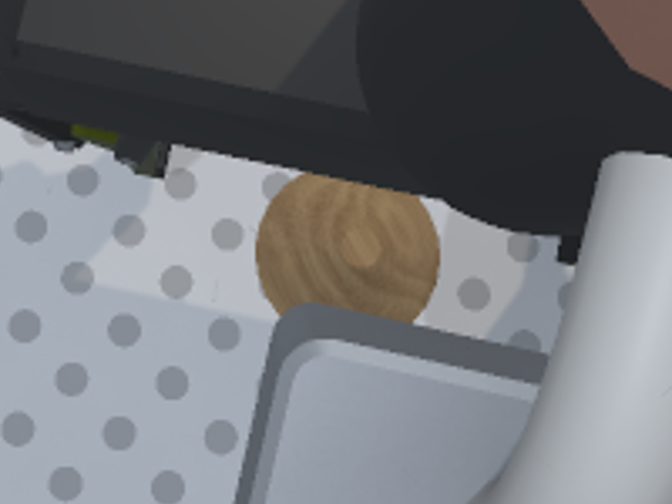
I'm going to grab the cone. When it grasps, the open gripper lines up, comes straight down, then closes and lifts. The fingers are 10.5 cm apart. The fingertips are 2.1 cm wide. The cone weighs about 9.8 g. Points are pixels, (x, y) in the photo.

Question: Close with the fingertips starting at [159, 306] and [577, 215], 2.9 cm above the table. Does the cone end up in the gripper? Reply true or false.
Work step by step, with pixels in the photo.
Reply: Way in: clear.
Between the pads: nothing. They close 0.9 cm short of it.
Answer: false
